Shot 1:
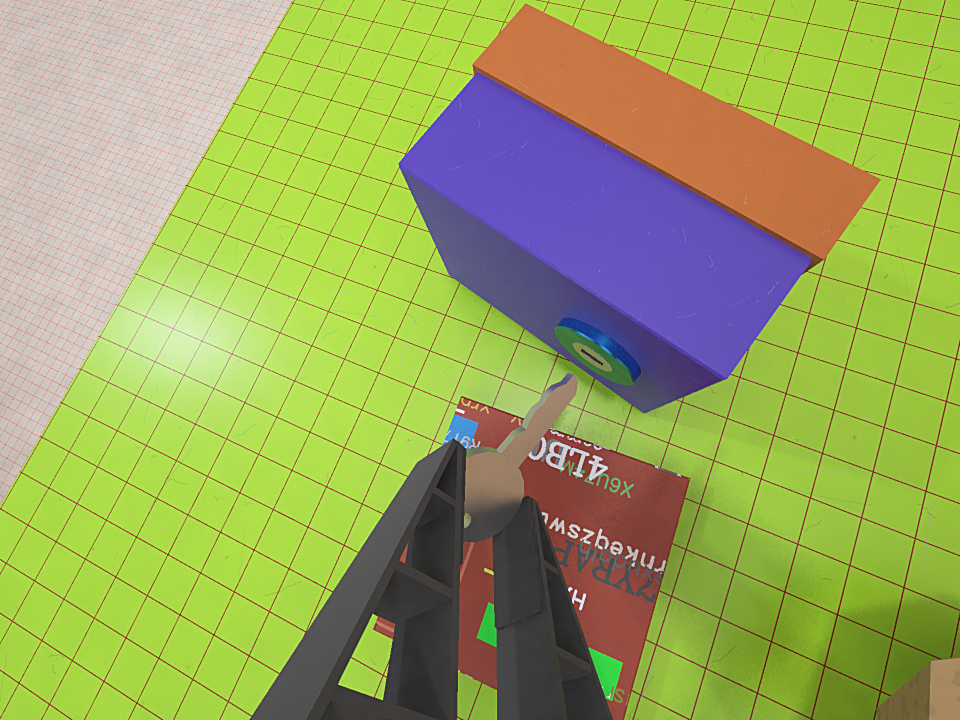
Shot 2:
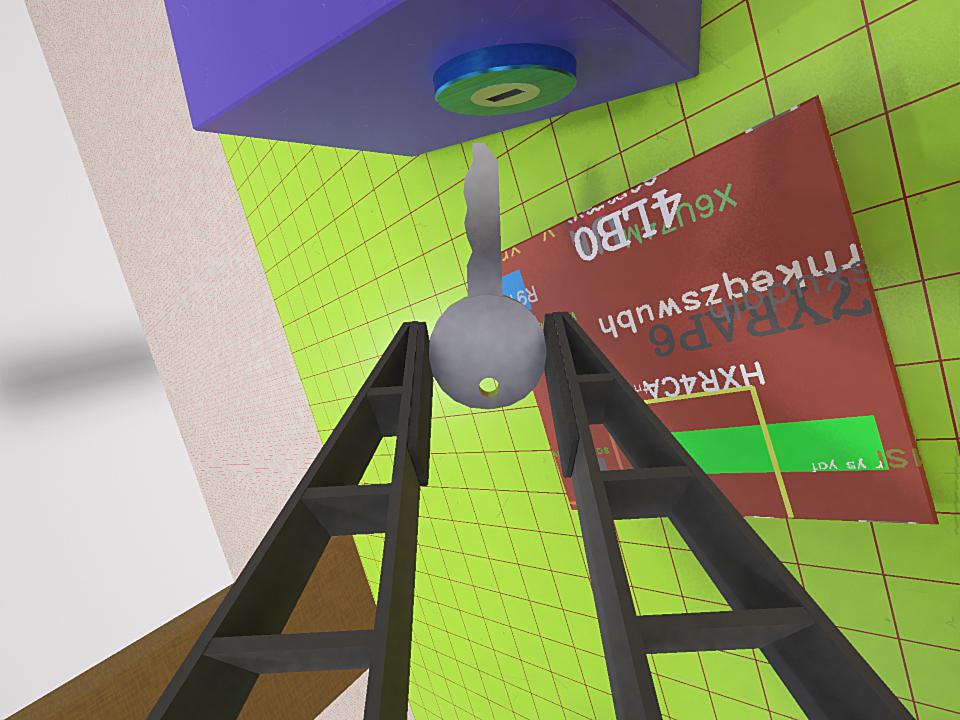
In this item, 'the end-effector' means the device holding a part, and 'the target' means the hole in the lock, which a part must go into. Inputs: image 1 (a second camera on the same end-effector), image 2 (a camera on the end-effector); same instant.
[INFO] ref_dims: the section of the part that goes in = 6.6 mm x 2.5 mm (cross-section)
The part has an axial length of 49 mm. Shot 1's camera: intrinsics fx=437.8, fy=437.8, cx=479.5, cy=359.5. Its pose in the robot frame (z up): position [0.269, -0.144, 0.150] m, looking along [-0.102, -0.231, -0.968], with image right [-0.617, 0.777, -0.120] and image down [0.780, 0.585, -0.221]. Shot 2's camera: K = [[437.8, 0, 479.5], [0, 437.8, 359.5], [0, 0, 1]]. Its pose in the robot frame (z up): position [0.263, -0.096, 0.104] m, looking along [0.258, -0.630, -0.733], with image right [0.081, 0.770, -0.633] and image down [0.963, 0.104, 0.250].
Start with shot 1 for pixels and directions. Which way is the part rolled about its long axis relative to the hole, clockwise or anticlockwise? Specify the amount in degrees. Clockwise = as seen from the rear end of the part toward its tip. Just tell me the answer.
39° clockwise
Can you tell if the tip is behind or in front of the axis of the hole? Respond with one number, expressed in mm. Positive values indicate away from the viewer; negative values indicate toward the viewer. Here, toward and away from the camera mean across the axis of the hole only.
-8.1
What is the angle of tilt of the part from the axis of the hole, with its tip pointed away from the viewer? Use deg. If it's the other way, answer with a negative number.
2
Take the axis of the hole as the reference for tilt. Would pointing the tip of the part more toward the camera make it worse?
No
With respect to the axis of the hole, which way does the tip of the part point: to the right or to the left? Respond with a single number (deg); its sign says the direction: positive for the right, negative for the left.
1
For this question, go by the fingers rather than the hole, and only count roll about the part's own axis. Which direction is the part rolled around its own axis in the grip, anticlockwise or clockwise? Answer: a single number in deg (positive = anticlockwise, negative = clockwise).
0
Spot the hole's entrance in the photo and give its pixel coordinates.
(592, 357)
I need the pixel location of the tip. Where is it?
(573, 376)
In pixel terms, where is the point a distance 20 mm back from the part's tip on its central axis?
(523, 438)
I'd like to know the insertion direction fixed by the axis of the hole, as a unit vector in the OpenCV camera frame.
[0.62, -0.78, 0.10]
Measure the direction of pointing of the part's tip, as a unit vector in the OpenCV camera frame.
[0.64, -0.76, 0.12]
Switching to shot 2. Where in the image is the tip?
(478, 144)
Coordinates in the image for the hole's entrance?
(505, 95)
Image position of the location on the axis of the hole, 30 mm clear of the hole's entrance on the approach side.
(515, 262)
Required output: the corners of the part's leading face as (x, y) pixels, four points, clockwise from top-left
(472, 143), (484, 142), (484, 145), (472, 146)
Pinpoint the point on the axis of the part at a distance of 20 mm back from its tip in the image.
(483, 261)
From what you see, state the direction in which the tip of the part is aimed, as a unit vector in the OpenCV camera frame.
[-0.05, -0.97, -0.25]
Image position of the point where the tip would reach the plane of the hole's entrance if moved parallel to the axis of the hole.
(474, 87)
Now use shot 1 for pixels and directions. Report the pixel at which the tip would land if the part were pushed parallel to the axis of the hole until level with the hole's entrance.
(594, 348)
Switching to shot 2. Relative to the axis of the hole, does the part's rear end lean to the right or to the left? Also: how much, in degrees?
2° left
